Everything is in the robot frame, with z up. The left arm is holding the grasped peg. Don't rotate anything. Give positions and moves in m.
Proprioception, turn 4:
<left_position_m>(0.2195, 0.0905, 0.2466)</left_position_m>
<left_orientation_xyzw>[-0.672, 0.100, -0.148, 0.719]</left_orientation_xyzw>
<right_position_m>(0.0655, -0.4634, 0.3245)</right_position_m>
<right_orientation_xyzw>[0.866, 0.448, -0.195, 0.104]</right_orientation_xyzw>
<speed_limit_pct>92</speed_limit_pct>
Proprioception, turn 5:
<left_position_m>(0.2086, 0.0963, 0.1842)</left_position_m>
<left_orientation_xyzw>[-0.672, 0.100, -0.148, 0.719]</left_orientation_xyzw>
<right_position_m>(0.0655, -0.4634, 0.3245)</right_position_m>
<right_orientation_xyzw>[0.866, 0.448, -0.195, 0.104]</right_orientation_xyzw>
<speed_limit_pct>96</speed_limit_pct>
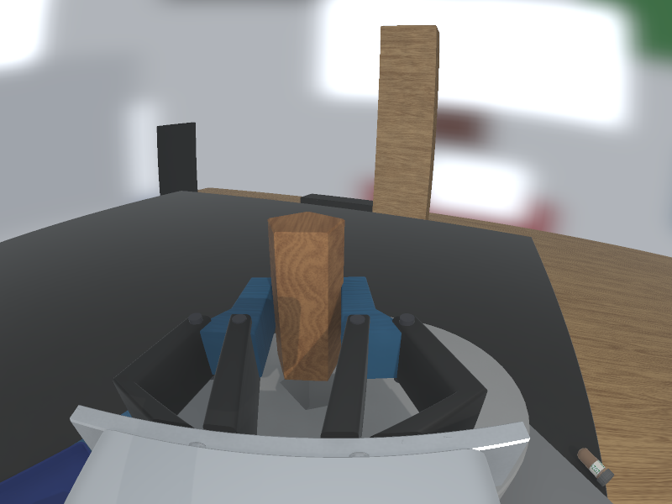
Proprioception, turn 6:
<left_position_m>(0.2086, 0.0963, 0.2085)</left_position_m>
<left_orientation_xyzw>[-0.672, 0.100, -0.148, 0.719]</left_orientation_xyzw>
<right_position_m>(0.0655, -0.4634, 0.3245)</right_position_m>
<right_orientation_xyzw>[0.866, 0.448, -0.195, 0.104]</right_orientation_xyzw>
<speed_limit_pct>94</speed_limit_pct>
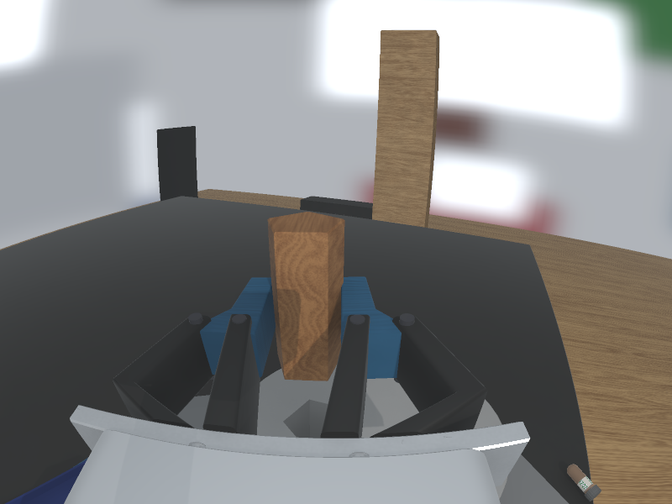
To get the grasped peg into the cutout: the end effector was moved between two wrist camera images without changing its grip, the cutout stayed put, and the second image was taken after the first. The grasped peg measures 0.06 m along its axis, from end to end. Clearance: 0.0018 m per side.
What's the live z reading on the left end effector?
0.2085 m
